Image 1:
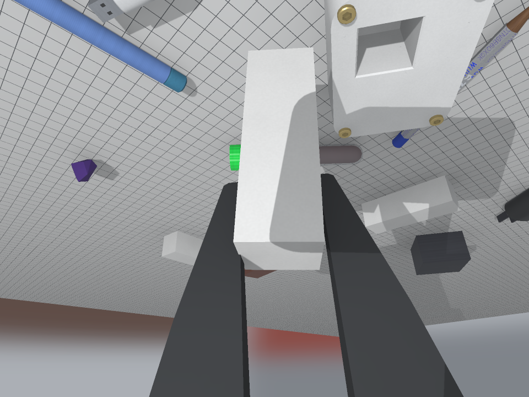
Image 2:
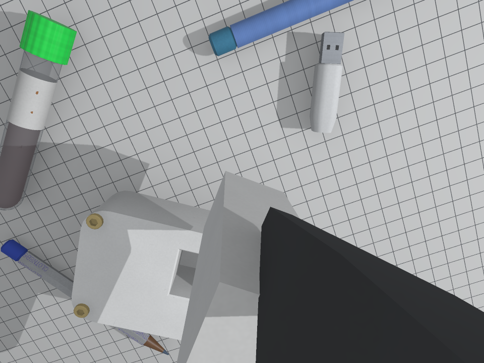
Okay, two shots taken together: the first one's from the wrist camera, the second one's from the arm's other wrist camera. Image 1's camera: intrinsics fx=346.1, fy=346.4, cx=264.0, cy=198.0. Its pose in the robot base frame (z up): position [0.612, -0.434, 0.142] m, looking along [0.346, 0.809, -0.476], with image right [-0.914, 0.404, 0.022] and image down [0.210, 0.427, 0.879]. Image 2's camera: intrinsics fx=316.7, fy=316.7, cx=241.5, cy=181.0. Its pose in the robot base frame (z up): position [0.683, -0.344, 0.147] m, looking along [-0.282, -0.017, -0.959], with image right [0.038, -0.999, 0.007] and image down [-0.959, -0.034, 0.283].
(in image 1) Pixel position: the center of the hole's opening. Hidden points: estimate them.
(387, 49)

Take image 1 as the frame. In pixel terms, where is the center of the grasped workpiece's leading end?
(281, 74)

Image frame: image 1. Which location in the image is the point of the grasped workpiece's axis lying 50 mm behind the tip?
(280, 190)

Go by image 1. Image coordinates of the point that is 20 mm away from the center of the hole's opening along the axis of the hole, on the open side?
(397, 86)

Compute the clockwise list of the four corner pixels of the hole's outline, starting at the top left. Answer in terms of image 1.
(358, 29), (423, 17), (412, 67), (356, 77)

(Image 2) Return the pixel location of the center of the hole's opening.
(199, 278)

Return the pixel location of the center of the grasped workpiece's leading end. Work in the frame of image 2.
(243, 209)

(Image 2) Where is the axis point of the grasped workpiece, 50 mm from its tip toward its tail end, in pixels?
(254, 287)

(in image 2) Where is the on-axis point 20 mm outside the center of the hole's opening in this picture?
(193, 309)

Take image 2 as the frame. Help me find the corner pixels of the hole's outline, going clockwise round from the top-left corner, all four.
(179, 250), (231, 262), (218, 306), (168, 295)

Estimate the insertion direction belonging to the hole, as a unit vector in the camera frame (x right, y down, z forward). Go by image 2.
[-0.01, -0.28, 0.96]

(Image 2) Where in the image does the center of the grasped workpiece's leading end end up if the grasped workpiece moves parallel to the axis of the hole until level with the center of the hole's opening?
(243, 197)

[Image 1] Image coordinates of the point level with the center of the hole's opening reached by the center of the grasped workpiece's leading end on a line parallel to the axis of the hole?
(280, 50)

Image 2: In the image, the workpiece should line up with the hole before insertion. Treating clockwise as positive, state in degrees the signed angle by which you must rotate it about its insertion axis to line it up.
-6°

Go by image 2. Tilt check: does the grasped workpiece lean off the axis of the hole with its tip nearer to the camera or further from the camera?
Further

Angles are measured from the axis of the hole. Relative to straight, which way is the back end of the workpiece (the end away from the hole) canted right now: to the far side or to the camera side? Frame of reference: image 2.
Camera side

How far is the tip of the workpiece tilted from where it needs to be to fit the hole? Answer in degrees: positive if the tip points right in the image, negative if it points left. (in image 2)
-2°

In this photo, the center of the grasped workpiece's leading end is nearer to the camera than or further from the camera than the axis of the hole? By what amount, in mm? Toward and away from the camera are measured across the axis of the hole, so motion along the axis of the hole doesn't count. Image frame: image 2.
Nearer, 40 mm
